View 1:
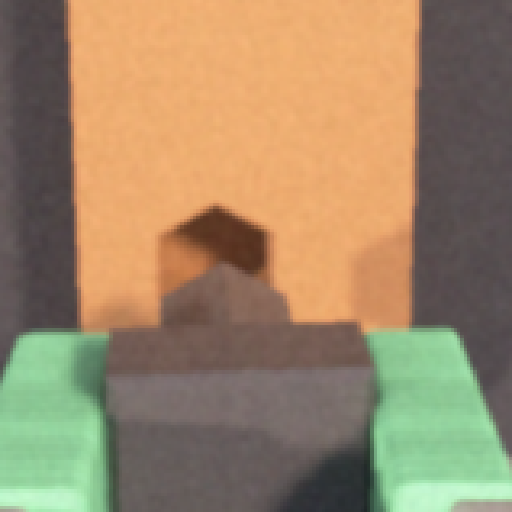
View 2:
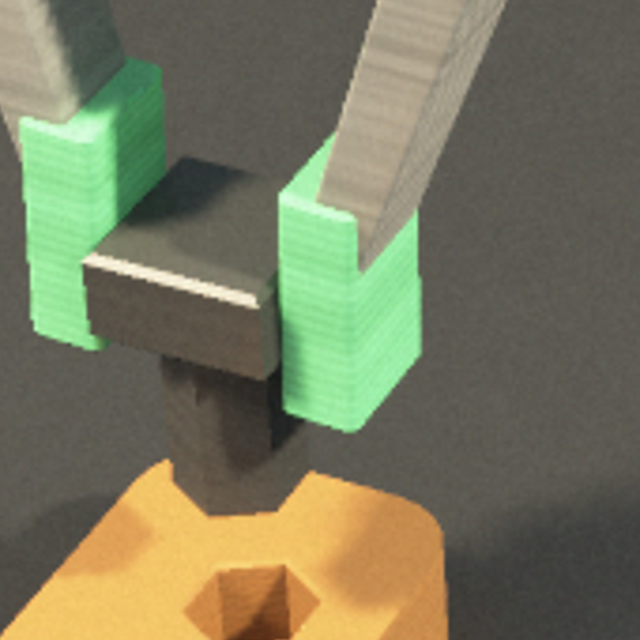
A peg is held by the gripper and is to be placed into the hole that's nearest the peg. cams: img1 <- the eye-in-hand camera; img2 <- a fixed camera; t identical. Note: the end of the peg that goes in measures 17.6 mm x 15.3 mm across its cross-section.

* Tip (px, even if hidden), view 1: (222, 326)
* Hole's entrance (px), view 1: (216, 269)
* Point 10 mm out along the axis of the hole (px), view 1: (219, 297)
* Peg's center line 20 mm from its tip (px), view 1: (231, 399)
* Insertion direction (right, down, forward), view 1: [-0.07, -0.25, 0.96]
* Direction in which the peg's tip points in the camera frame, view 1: [-0.08, -0.25, 0.96]
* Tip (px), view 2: (242, 483)
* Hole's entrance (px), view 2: (252, 602)
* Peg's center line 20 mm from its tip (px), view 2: (230, 358)
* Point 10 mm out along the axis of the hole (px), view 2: (246, 541)
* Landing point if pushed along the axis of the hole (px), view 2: (252, 602)
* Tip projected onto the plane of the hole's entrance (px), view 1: (216, 269)
